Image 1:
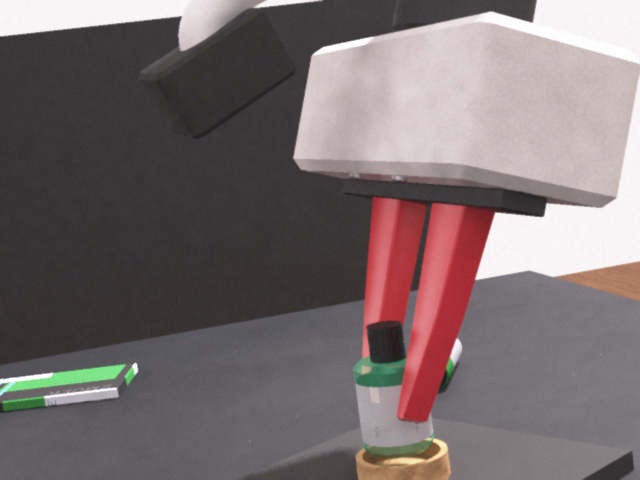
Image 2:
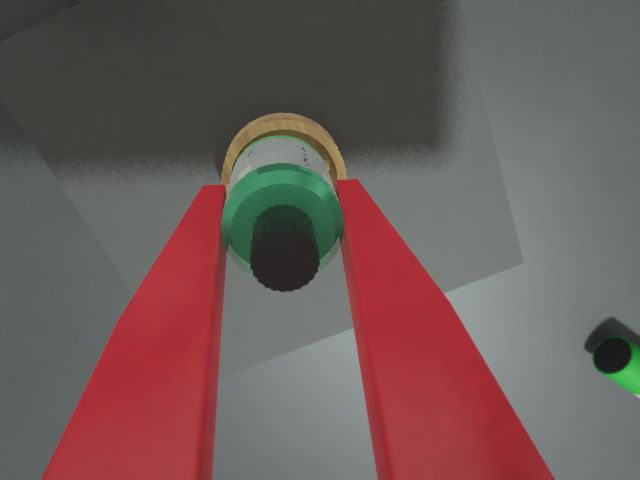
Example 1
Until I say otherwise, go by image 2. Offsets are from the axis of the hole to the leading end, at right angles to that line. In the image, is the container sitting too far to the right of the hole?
No
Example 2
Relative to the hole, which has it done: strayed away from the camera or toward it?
toward
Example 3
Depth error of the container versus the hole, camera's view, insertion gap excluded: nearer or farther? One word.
nearer
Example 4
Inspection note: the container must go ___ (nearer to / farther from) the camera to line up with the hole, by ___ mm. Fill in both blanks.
Farther from, 1 mm
